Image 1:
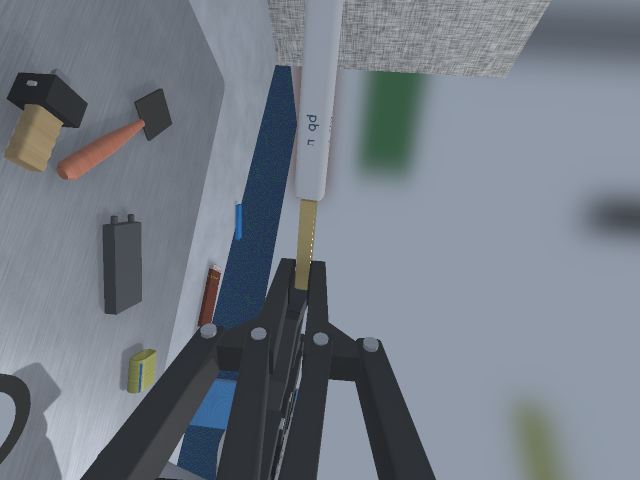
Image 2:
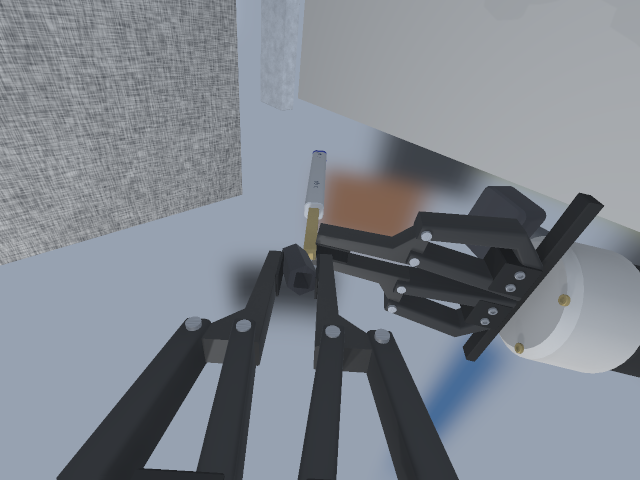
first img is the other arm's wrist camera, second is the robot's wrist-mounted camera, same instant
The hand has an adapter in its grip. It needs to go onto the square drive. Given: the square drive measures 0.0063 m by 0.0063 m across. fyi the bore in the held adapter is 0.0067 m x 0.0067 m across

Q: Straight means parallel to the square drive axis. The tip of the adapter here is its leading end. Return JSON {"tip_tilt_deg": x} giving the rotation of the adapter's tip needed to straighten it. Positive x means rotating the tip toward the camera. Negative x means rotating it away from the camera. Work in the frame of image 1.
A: {"tip_tilt_deg": 12}
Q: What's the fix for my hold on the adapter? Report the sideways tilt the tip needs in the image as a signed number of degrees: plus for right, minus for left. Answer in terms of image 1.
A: -18°
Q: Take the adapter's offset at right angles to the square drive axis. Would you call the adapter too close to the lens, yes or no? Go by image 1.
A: No
